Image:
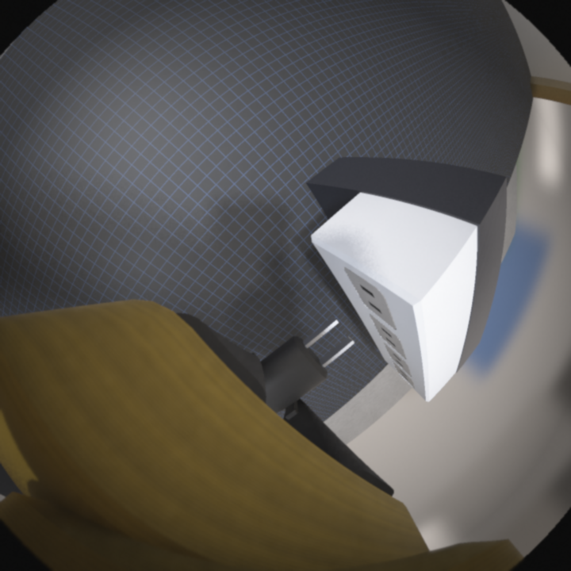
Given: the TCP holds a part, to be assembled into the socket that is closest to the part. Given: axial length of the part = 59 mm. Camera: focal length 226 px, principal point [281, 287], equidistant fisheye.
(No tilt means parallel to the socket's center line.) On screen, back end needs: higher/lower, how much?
Lower, 2.5°

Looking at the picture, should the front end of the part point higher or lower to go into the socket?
higher

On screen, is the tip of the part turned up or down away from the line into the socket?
down

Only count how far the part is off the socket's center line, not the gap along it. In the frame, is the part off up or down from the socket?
down

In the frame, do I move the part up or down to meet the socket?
up

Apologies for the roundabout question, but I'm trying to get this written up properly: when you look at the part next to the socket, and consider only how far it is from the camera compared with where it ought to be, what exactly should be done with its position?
Move it closer to the camera
